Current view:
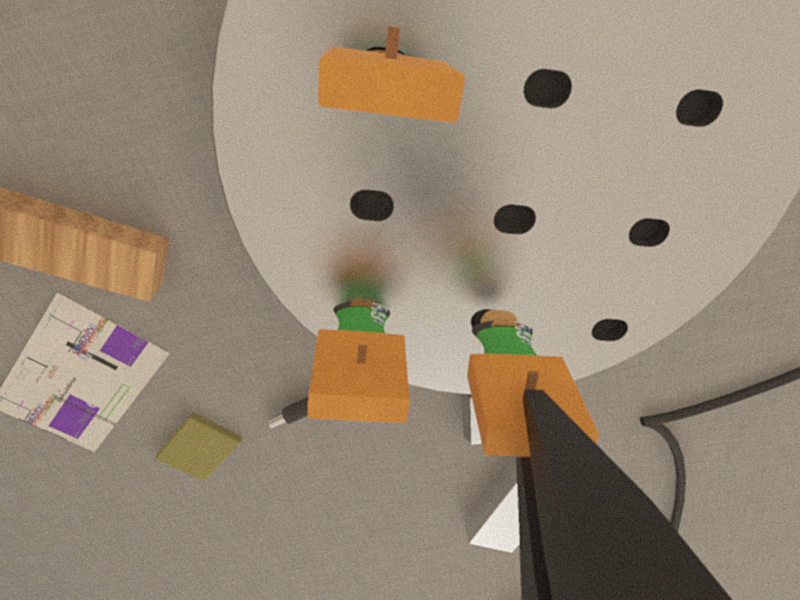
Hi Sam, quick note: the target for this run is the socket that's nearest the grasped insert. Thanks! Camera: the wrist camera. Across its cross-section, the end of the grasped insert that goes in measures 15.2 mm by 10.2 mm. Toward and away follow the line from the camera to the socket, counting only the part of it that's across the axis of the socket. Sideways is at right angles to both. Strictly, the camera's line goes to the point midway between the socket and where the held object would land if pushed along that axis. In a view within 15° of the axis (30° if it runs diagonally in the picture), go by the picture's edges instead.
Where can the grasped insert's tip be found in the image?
[498, 319]

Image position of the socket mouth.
[489, 321]

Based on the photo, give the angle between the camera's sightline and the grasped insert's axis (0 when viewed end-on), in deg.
33.7 degrees

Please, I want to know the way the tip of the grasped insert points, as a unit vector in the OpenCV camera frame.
[0.00, -0.49, 0.87]

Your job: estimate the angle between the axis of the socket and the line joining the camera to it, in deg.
35.3 degrees

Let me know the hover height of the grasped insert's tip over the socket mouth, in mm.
10.6 mm

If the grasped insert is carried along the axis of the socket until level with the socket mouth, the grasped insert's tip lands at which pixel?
[492, 306]

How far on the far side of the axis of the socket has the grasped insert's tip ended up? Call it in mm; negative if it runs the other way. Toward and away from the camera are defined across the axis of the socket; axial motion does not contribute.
-6.6

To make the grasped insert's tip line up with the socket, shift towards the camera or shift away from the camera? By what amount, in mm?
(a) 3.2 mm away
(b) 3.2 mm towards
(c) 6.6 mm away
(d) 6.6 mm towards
c

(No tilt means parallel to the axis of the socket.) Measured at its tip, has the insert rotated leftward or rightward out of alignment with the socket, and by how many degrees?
Rightward, 2.4°

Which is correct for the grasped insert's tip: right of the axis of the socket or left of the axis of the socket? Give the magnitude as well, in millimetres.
right, 3.8 mm

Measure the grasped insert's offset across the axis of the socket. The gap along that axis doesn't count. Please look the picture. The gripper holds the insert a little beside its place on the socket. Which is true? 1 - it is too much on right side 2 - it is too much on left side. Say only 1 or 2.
1

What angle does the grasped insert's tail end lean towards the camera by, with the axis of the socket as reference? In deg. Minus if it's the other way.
1.8

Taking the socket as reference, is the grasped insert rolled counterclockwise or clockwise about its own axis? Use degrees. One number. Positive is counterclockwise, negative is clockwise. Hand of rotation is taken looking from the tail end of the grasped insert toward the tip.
4.4
